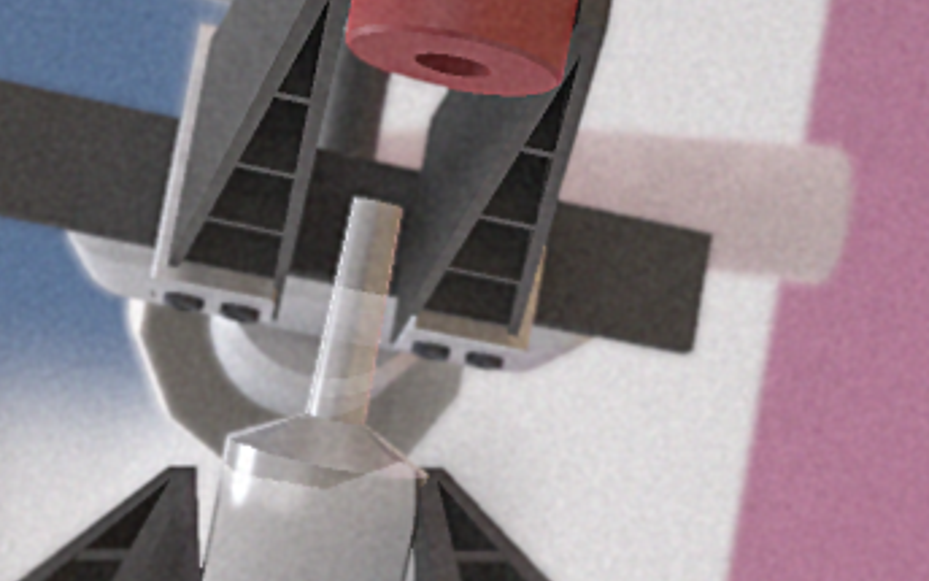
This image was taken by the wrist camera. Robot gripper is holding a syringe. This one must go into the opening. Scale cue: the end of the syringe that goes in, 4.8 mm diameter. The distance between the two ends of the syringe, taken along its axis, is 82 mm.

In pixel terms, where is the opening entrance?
(452, 65)
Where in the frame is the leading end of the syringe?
(378, 203)
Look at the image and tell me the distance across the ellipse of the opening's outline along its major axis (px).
79
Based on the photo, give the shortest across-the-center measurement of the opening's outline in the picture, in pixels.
19
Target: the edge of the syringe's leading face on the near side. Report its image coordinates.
(378, 201)
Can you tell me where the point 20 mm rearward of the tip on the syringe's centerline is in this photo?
(328, 450)
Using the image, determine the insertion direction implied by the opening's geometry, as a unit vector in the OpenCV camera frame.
[0.18, -0.98, -0.05]
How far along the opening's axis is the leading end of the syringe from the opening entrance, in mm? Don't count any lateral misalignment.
11.4 mm
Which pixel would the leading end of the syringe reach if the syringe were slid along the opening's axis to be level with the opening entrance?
(404, 58)
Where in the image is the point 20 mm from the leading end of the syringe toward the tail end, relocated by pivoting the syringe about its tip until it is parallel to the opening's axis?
(332, 452)
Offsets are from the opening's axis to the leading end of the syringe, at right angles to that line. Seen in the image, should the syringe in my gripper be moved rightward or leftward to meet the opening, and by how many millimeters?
Rightward, 3.8 mm
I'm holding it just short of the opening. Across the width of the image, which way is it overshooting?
To the left.
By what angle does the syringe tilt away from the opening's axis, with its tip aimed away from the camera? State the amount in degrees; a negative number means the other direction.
-3.1
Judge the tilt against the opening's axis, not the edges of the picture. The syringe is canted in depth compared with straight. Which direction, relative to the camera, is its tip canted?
Toward the camera
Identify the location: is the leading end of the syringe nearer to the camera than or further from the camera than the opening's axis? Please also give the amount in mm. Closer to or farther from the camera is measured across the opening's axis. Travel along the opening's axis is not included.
0.9 mm further
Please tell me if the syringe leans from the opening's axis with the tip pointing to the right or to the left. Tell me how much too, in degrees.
1.1° right
